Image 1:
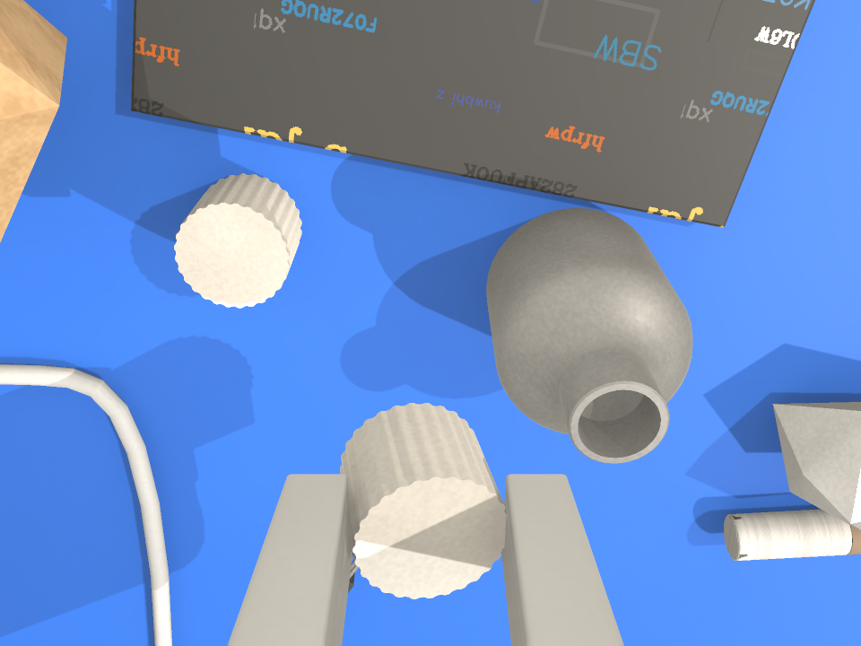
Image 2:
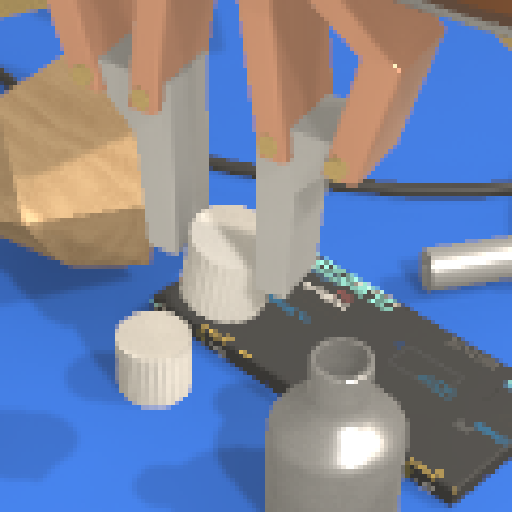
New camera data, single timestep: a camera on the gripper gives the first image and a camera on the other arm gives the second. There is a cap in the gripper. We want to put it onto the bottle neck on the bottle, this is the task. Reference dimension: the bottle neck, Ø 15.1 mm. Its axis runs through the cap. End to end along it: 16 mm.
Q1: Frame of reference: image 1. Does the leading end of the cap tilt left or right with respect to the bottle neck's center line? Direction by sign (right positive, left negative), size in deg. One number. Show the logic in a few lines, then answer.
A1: Leading end at [410, 461]
10 mm back along its center line: [423, 507]
If it were straight, that would be at [408, 508]
The difference has a component of 14.4 px right
At about 7.48 px/mm, that's 14.4 / 7.48 = 1.9 mm
Its back end leans asin(1.9 / 10) = 11° that way, so its leading end points left
Answer: -11
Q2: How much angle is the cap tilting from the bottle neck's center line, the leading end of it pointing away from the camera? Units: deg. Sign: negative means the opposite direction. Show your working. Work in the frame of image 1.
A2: Leading end at [410, 461]
10 mm back along its center line: [423, 507]
If it were straight, that would be at [408, 508]
The difference has a component of 2.3 px away from the camera
At about 5.91 px/mm, that's 2.3 / 5.91 = 0.4 mm
Its back end leans asin(0.4 / 10) = 2° that way, so its leading end points toward the camera
Answer: -2
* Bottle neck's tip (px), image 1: [619, 424]
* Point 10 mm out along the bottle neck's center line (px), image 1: [634, 466]
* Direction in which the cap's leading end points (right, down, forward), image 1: [-0.20, -0.47, 0.86]
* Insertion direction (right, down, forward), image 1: [0.00, -0.47, 0.88]
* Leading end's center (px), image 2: [223, 290]
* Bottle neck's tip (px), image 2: [342, 359]
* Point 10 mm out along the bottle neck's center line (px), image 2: [345, 323]
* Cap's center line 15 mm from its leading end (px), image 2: [234, 240]
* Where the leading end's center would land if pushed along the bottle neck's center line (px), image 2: [223, 314]
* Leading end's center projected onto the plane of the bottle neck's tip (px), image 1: [411, 433]
